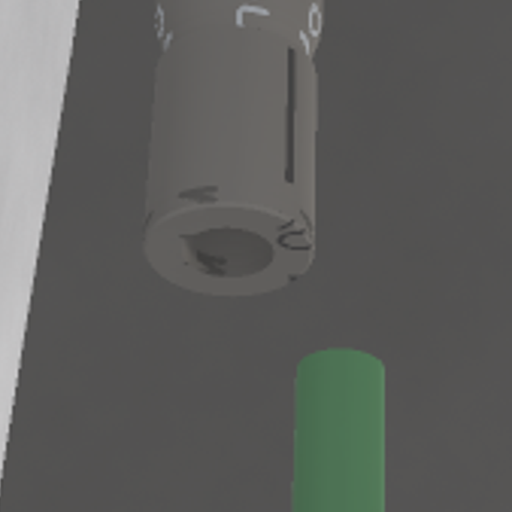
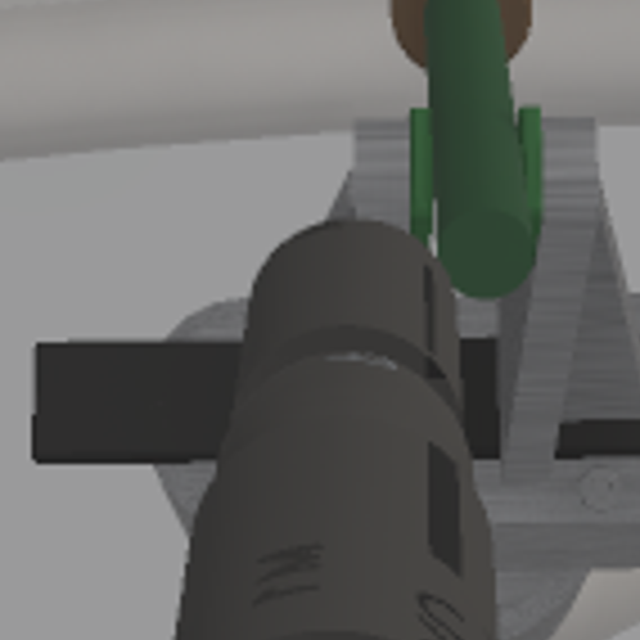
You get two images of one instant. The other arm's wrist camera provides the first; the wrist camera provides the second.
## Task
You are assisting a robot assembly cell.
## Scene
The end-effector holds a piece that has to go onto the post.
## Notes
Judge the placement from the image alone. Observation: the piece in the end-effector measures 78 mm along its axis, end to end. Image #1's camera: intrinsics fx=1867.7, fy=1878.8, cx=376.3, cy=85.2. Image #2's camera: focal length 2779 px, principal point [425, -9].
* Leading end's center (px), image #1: [228, 253]
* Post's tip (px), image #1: [340, 370]
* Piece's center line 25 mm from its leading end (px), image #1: [238, 25]
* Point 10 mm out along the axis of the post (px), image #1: [341, 265]
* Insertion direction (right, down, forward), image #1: [0.00, 0.80, -0.61]
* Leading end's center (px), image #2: [352, 314]
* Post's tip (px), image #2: [485, 254]
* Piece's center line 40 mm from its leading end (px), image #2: [339, 595]
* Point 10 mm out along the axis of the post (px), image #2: [491, 308]
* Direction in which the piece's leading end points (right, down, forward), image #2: [-0.01, -0.28, 0.96]
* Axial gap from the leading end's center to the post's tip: 11.3 mm
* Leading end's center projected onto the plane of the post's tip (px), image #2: [354, 252]
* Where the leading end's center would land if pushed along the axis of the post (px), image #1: [221, 372]

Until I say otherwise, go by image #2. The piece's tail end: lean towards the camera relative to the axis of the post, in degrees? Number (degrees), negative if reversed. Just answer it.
1

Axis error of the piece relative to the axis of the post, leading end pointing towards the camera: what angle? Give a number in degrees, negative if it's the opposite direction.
-1

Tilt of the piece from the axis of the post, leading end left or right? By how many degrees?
Right, 1°

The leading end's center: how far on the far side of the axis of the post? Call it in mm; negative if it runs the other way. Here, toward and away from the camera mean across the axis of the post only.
-0.5

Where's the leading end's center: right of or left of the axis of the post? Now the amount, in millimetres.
Left, 9.7 mm

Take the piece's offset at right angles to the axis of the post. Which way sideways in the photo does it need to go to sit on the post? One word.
right

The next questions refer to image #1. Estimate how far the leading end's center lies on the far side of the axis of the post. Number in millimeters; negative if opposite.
0.8
